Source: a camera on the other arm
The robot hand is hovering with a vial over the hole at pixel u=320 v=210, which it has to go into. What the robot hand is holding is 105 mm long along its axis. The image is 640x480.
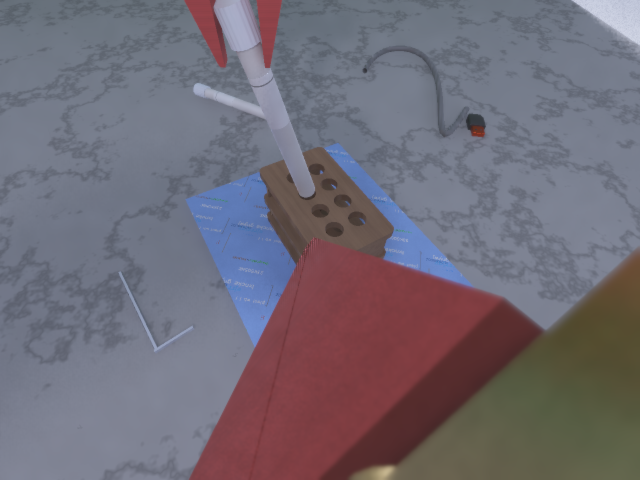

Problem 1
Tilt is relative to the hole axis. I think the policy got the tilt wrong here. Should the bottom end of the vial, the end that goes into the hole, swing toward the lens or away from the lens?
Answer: toward
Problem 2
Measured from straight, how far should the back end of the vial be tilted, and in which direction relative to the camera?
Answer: 2°, away from the camera
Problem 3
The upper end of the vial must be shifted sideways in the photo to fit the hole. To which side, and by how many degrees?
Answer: Right, 15°
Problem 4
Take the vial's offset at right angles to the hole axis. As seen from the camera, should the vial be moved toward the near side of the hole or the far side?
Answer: near
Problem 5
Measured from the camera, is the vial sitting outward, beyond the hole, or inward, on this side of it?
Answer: Outward
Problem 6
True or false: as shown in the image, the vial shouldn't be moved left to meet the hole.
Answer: True
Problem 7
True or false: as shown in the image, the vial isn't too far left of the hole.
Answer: False
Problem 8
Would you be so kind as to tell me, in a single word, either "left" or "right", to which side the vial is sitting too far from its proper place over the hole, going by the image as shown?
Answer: left
